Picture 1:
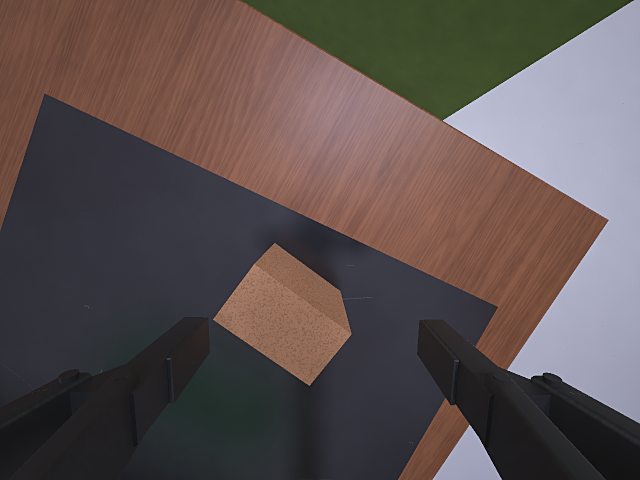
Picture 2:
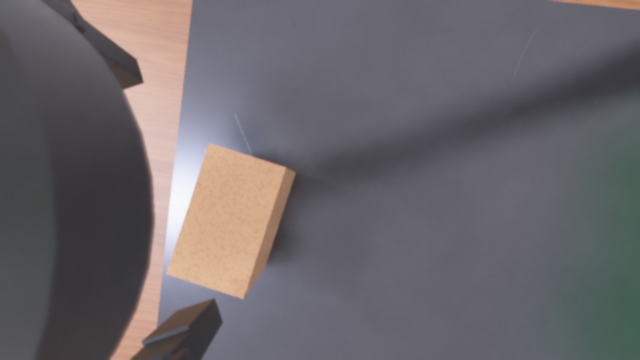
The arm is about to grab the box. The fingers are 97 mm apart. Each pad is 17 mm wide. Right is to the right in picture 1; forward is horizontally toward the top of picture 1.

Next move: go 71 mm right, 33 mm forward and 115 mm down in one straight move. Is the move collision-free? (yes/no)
no
